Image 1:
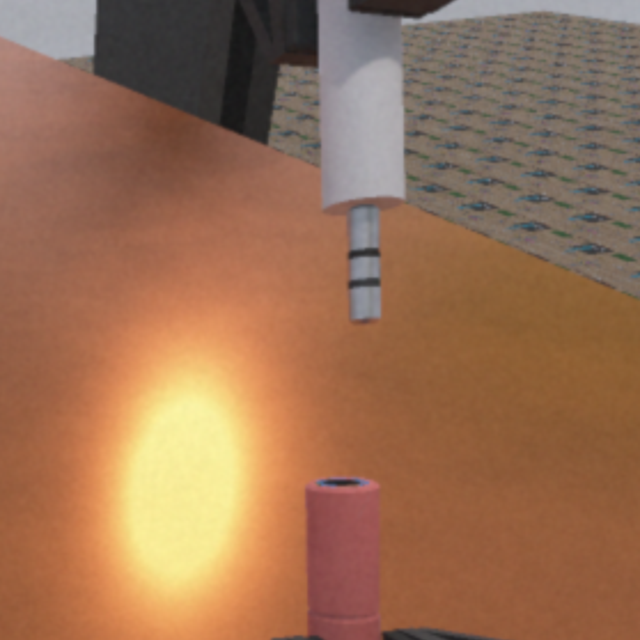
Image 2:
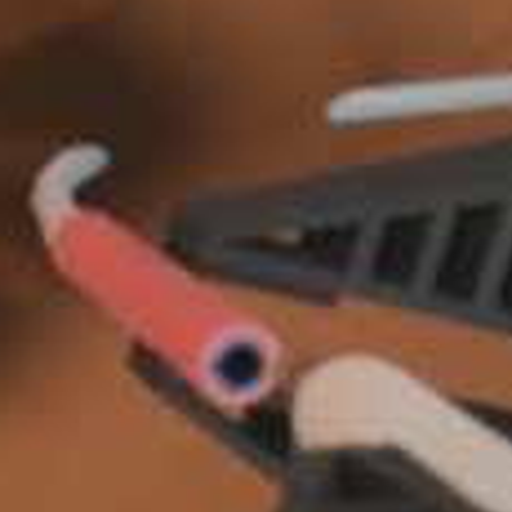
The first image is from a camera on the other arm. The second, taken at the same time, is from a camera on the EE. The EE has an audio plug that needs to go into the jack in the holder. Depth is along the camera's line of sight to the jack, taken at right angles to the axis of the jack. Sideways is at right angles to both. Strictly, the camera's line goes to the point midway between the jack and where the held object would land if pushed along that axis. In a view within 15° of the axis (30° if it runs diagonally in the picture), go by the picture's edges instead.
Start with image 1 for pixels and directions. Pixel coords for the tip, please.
[364, 324]
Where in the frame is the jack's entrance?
[341, 482]
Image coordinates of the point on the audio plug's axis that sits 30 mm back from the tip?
[360, 71]
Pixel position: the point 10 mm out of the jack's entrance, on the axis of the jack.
[340, 398]
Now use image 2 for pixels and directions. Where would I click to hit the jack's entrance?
[240, 365]
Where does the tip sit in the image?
[293, 368]
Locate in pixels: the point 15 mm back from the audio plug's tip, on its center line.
[361, 420]
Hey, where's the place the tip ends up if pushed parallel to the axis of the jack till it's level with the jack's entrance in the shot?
[203, 303]
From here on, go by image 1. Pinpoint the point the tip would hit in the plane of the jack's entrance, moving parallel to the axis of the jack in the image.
[365, 472]
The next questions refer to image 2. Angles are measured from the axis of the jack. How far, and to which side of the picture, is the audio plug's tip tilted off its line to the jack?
7° to the right
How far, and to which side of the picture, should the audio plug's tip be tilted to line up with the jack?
7° to the left
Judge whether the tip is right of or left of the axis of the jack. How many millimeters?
Left, 3.8 mm
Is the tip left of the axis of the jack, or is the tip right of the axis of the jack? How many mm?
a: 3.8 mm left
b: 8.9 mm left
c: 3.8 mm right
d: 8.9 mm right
a
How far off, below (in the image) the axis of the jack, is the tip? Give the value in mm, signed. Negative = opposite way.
-5.9
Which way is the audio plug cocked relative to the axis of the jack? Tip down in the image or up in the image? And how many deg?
Down, 5 degrees
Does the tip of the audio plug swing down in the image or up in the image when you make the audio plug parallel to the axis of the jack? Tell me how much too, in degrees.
Up, 5 degrees
